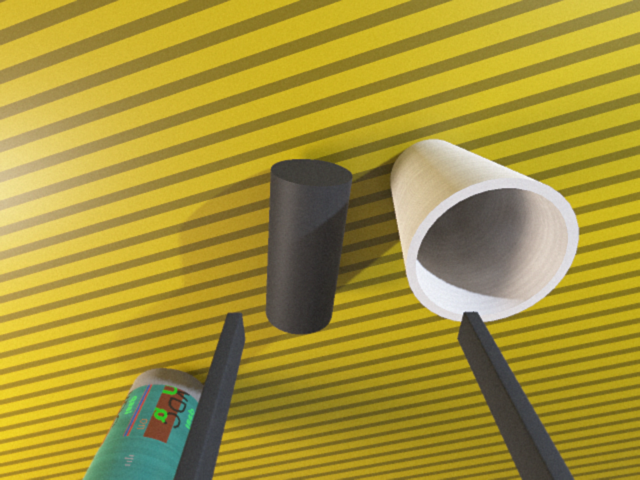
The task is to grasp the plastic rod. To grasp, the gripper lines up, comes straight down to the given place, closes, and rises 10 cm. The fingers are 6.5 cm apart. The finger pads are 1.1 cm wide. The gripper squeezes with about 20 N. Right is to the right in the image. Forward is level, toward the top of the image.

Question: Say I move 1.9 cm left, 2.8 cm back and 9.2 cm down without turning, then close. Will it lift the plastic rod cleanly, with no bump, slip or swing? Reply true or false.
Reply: true

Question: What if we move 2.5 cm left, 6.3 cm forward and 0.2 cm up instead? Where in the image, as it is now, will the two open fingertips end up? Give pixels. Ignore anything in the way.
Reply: (97, 107) and (397, 107)

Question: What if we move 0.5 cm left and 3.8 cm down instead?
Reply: (249, 258) and (414, 258)
